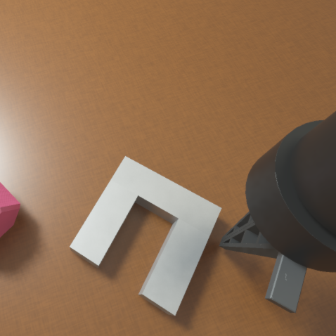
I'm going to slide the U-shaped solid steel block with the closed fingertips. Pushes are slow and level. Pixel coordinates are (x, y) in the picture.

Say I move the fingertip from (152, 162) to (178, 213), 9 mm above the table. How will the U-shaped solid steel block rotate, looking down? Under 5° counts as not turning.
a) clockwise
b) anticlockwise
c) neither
a
